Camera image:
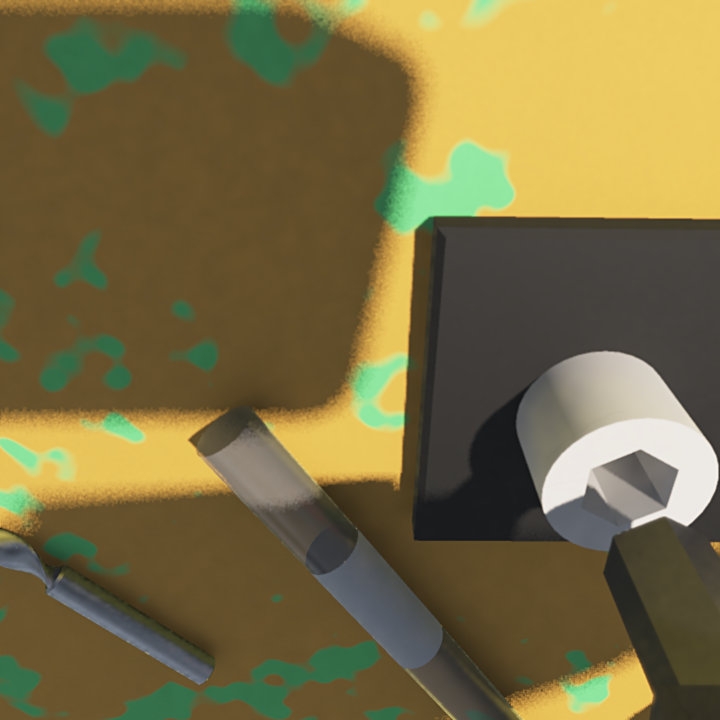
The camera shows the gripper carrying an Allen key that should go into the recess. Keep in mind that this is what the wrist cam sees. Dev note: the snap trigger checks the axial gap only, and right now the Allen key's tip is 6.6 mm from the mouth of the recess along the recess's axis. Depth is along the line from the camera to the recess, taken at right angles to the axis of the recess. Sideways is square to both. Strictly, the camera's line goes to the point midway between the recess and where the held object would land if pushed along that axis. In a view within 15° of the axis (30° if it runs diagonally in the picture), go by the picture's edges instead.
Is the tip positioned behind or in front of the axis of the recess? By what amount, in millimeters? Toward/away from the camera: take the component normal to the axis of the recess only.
Behind, 1 mm

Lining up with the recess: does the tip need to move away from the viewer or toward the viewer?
Toward
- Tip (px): (650, 549)
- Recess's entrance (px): (629, 489)
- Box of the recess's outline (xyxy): [581, 451, 677, 524]
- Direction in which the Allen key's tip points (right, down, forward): [-0.02, -0.52, 0.85]
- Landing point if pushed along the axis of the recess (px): (625, 500)
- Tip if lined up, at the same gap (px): (654, 538)
